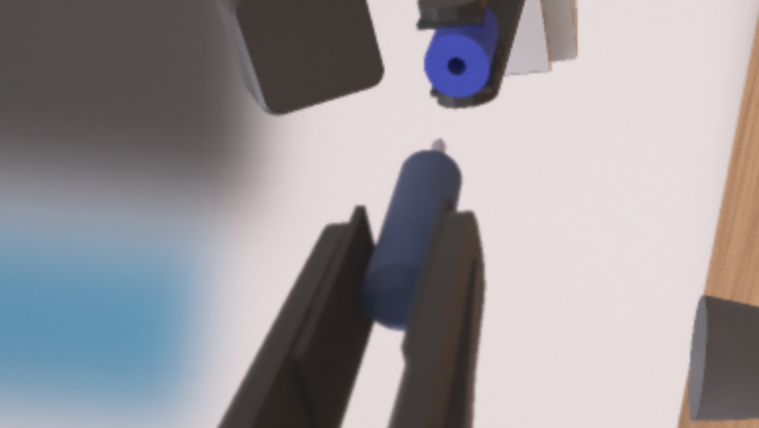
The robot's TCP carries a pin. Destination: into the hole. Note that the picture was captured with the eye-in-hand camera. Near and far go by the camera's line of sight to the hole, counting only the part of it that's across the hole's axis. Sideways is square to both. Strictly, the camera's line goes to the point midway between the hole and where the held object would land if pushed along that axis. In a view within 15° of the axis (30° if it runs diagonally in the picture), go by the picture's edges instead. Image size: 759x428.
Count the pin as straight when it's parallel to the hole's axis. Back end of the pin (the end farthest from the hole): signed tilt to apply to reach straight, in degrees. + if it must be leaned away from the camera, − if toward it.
3°
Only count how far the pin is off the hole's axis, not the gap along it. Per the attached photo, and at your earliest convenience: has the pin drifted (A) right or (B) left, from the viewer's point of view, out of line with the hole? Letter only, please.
A
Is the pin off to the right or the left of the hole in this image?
The right
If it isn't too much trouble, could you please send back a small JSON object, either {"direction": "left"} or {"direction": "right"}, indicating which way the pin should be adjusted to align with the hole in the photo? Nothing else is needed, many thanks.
{"direction": "left"}
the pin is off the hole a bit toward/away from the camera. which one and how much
away, 3 mm
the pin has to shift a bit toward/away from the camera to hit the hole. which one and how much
toward, 3 mm
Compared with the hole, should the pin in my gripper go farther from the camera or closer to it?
It should go closer to the camera.
